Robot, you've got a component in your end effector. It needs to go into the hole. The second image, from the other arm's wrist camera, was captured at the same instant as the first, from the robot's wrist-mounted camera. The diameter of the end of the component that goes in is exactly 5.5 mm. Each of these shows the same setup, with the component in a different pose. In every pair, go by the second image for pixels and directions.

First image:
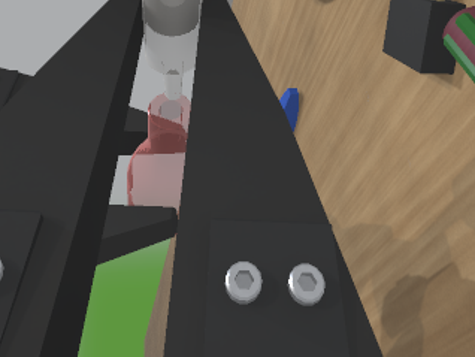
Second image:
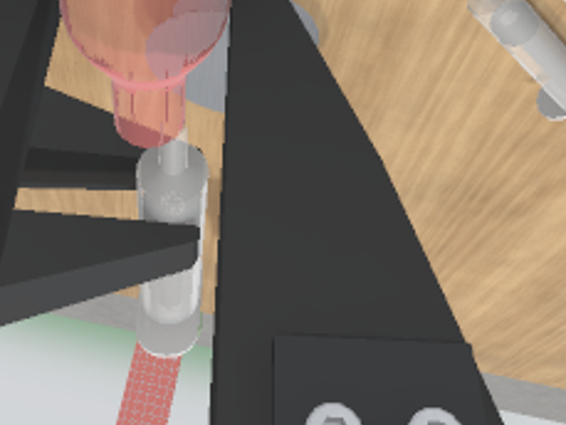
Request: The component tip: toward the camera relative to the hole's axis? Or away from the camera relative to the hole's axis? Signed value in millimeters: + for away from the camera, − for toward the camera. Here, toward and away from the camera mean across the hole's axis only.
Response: -0.4

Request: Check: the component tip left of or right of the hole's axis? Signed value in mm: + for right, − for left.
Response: 4.2
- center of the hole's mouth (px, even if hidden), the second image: (149, 118)

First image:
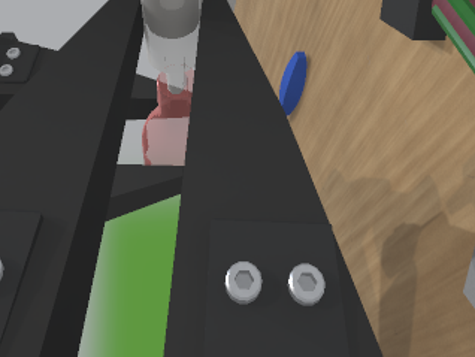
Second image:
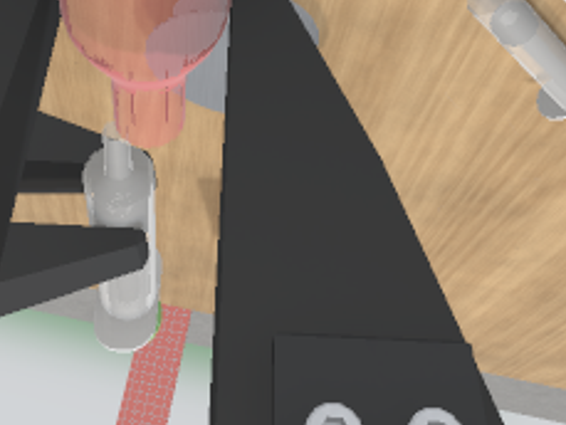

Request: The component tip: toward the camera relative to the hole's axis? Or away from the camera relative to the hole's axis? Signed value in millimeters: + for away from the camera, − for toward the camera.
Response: 1.3

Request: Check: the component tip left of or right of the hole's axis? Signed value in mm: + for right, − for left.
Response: -6.3
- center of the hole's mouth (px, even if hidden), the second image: (149, 118)

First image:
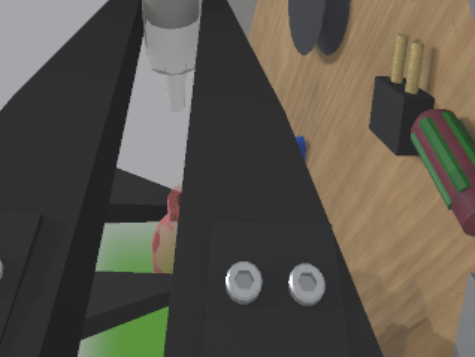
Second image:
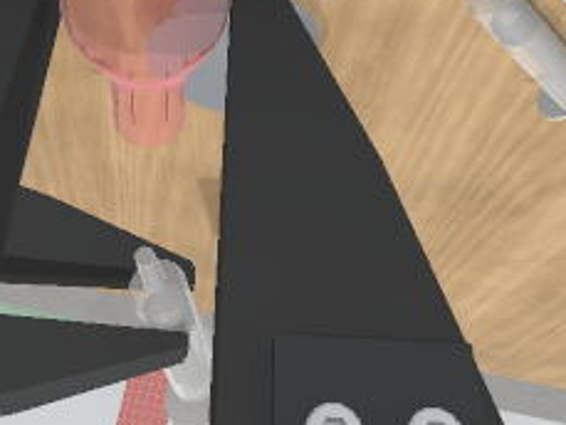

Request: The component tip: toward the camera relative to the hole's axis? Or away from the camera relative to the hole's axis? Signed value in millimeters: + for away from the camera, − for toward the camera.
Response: -2.8

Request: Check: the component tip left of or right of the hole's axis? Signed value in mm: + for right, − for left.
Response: -2.1
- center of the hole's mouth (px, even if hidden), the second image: (149, 118)
